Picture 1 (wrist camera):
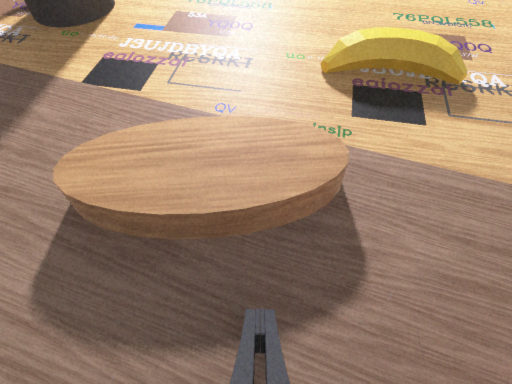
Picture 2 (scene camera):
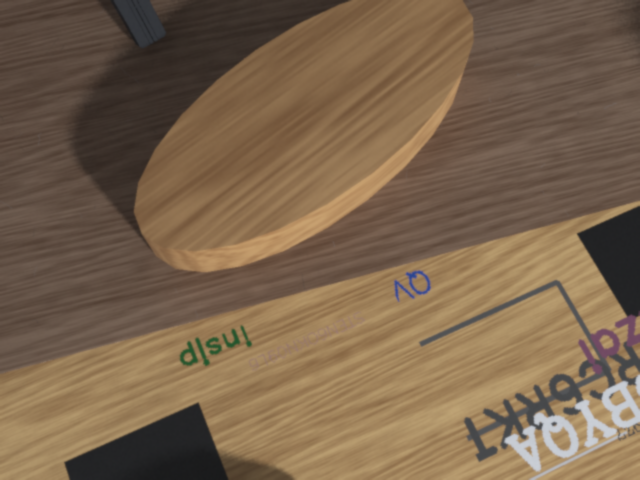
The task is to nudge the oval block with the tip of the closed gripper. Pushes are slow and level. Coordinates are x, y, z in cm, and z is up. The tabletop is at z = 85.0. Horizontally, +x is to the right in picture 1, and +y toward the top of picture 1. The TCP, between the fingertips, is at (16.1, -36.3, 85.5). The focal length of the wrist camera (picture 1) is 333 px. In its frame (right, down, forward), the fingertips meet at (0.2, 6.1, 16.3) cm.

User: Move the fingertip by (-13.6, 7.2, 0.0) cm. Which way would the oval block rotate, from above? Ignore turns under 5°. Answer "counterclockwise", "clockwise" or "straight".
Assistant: straight

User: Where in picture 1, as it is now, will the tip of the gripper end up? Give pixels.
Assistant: (40, 199)

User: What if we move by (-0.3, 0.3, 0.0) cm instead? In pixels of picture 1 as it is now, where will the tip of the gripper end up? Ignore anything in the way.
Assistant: (254, 309)
